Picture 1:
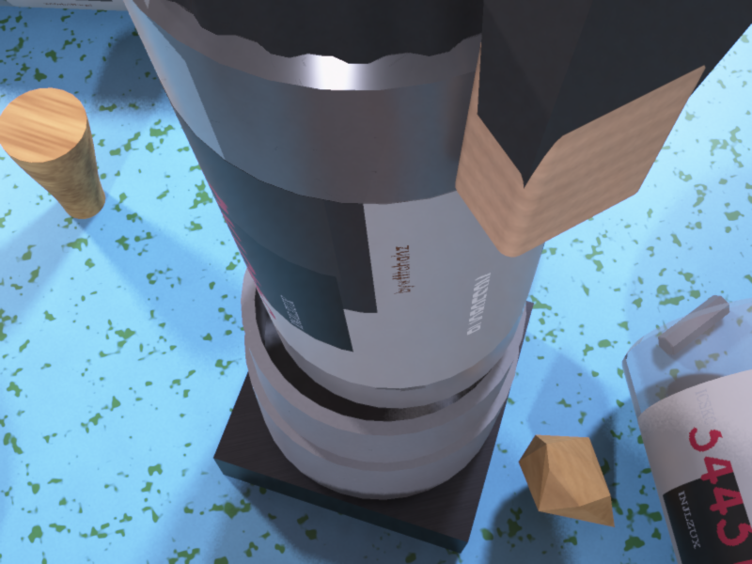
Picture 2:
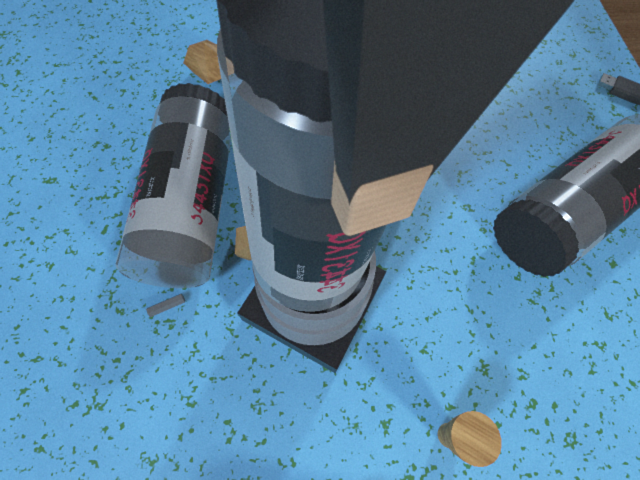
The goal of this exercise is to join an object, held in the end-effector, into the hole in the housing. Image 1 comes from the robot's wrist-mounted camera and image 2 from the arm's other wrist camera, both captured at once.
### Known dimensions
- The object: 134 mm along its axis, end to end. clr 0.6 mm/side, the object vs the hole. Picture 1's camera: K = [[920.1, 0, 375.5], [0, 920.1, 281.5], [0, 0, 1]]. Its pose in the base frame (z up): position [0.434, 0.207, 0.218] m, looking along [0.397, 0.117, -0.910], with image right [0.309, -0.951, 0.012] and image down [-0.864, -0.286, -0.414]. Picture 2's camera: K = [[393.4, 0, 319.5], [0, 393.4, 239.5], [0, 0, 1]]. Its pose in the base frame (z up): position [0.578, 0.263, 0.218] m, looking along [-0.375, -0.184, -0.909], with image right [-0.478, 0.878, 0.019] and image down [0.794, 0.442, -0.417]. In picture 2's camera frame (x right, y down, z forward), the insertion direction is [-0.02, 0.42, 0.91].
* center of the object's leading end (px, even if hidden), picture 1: (396, 286)
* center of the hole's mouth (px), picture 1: (383, 296)
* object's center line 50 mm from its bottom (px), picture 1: (389, 179)
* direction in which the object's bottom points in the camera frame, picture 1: [0.04, 0.36, 0.93]
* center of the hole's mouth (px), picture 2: (314, 258)
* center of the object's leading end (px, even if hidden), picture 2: (308, 258)
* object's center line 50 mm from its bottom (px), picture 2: (316, 205)
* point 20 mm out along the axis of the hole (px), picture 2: (314, 242)
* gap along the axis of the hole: 2.2 mm
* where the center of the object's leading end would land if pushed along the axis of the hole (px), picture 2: (308, 260)
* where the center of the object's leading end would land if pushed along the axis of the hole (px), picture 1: (396, 290)
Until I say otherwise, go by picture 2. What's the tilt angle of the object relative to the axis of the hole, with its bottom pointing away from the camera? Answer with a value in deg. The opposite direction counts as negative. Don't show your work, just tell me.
-3
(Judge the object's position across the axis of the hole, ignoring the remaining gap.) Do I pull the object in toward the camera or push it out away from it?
Push it out away from the camera, 0.9 mm.
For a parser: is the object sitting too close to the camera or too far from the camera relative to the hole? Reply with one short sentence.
It is too close to the camera.
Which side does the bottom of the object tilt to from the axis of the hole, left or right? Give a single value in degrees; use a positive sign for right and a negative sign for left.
-4
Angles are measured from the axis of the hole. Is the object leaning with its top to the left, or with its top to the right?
Top to the right
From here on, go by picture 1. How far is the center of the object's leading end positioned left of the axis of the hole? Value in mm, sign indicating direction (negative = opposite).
-2.6
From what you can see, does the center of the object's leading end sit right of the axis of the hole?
yes
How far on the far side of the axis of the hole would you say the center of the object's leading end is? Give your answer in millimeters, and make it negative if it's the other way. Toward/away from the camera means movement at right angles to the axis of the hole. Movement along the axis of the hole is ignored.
1.7
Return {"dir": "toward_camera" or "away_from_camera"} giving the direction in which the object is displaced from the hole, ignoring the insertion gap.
{"dir": "away_from_camera"}
